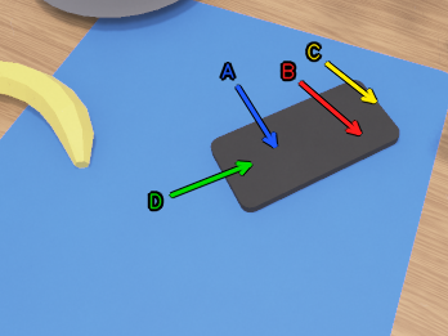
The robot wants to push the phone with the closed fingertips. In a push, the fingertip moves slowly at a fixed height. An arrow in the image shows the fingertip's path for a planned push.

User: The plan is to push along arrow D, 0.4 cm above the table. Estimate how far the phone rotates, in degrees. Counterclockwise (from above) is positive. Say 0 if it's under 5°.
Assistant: 0
